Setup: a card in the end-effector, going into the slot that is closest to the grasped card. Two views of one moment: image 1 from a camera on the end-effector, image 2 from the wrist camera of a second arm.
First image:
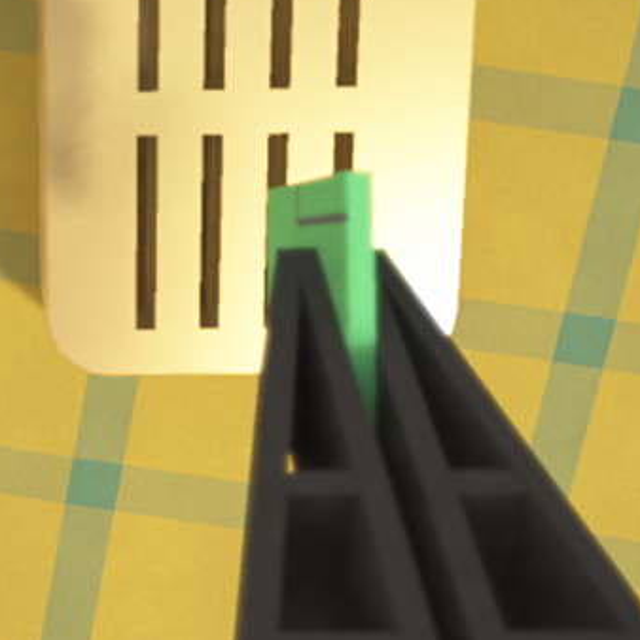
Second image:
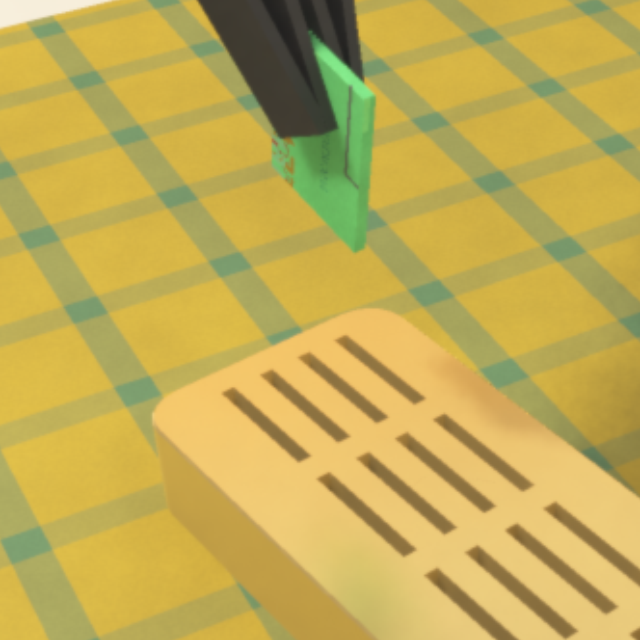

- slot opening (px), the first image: x=210, y=233

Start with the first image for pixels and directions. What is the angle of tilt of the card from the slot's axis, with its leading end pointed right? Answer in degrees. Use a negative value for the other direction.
0

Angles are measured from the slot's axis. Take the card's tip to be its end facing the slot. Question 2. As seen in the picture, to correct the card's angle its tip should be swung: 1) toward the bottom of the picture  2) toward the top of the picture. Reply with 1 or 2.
2

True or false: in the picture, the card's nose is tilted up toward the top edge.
False
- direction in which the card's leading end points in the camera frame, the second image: [-0.12, 0.71, 0.70]
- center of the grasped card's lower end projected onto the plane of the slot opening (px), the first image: x=220, y=232
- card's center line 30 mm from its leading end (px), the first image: x=355, y=326
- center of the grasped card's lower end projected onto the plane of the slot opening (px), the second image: x=336, y=389
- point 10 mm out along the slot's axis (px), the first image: x=223, y=251
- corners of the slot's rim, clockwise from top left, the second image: x=297, y=357, x=309, y=351, x=389, y=417, x=376, y=423
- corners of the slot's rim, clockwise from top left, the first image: x=202, y=134, x=223, y=133, x=219, y=329, x=198, y=329
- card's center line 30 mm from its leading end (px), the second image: x=324, y=62
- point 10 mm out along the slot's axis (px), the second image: x=337, y=340
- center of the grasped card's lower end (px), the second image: x=317, y=207
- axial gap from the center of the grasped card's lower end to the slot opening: 37.3 mm
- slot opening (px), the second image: x=342, y=386

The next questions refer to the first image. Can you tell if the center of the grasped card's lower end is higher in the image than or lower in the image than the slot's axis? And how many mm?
higher, 0.1 mm
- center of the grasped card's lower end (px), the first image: x=278, y=312

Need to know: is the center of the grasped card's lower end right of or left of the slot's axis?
right

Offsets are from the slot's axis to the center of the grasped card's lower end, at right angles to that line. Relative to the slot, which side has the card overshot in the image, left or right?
Right
